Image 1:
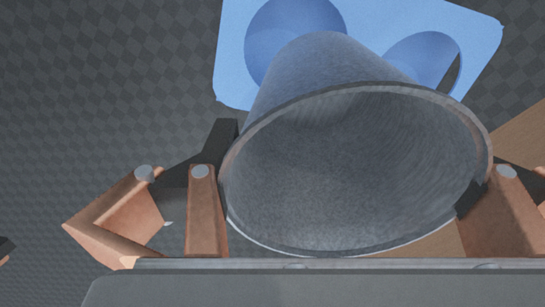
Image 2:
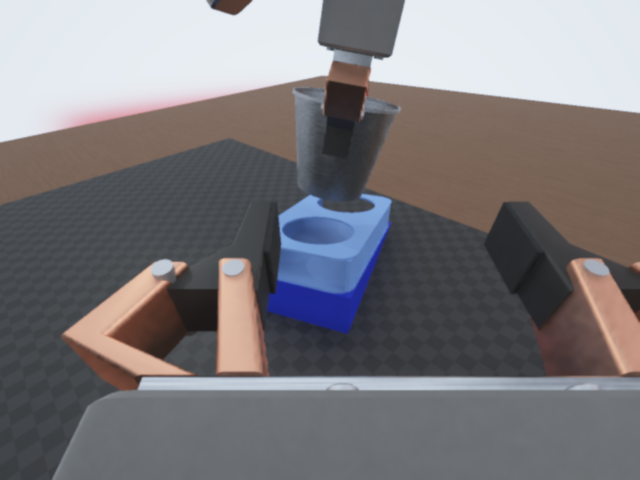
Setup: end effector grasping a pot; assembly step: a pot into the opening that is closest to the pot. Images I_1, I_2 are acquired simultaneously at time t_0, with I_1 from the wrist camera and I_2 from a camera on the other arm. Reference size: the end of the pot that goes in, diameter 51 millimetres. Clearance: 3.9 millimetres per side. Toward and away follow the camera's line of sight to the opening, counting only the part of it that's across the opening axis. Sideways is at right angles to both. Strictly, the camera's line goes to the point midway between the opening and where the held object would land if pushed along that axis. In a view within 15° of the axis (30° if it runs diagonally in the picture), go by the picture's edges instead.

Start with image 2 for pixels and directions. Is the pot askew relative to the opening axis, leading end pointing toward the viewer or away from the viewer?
Away

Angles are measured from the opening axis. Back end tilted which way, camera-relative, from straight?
Toward the camera.

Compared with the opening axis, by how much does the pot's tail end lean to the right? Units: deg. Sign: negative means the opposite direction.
7.4

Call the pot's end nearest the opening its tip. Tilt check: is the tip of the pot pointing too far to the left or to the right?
left

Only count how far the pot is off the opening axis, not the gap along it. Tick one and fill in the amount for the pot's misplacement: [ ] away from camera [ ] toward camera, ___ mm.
Away from camera, 5 mm

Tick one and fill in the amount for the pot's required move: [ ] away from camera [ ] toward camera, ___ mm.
Toward camera, 5 mm

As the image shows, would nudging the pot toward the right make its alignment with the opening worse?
Yes

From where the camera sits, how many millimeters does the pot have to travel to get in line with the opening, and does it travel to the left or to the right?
8 mm, to the left

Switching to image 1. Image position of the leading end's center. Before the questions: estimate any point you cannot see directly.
(318, 86)

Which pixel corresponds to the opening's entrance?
(296, 51)

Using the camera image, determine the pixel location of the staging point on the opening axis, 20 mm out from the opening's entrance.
(302, 62)

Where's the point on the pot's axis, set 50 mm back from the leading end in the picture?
(336, 161)

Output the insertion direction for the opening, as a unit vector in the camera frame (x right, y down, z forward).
[-0.09, -0.58, 0.81]

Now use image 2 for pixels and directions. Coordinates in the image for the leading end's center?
(329, 187)

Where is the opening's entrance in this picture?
(318, 229)

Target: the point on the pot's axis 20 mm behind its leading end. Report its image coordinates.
(334, 163)

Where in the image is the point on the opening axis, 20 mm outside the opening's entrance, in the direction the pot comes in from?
(319, 205)

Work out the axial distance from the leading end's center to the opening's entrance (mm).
33 mm

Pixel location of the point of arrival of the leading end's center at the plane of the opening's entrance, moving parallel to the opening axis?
(327, 227)

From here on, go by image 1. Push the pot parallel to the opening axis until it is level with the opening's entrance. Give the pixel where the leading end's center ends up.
(305, 65)

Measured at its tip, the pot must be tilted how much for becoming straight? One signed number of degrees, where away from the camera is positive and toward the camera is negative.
+3.9°

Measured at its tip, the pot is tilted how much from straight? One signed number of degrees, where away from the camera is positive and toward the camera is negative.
-3.9°
